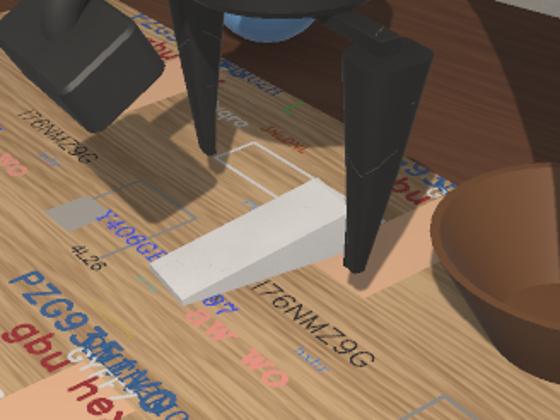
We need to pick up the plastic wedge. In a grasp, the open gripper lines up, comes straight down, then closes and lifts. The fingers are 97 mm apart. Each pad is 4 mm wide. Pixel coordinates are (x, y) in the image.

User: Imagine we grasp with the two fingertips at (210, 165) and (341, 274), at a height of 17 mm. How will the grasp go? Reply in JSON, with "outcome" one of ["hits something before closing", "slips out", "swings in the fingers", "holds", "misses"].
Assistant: {"outcome": "misses"}
